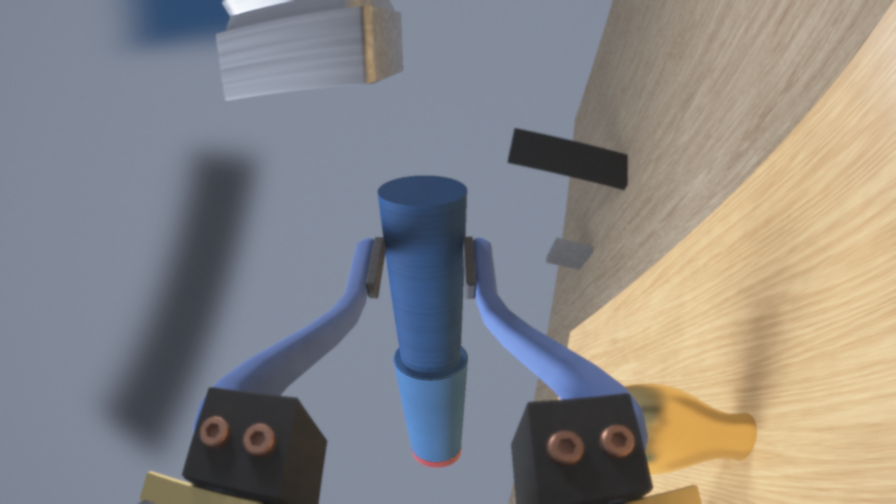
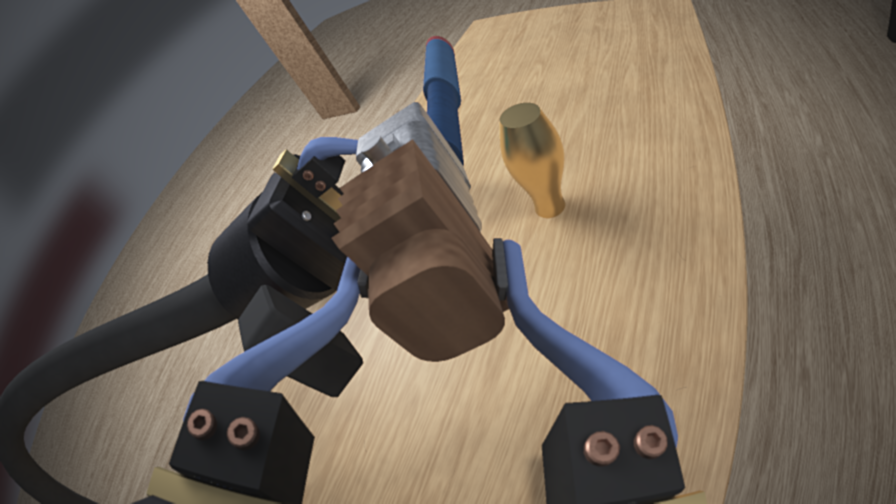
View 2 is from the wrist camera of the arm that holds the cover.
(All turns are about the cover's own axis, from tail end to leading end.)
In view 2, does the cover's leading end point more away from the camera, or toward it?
Away
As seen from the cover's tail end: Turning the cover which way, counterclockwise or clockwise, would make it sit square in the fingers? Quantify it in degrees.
Clockwise, 30 degrees
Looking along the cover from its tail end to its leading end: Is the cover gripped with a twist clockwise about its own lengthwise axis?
No
